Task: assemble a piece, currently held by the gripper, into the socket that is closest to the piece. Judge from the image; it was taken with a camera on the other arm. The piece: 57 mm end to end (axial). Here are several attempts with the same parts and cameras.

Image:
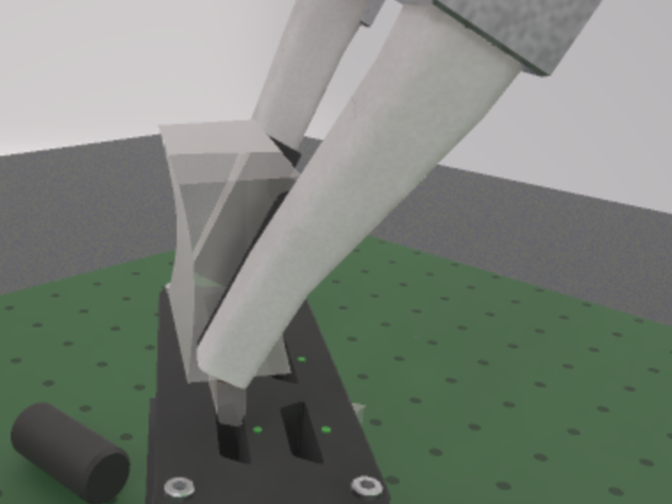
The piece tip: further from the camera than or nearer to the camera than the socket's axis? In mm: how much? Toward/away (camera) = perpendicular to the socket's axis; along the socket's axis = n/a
1.1 mm further
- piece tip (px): [224, 404]

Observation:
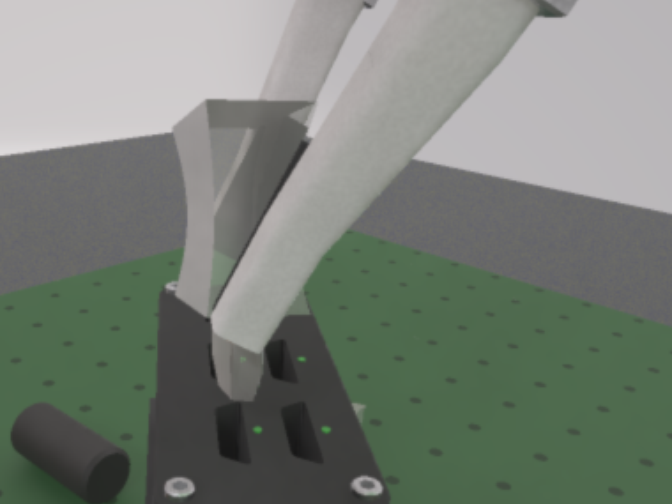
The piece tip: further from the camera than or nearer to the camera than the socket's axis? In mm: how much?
1.9 mm nearer
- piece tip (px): [234, 391]
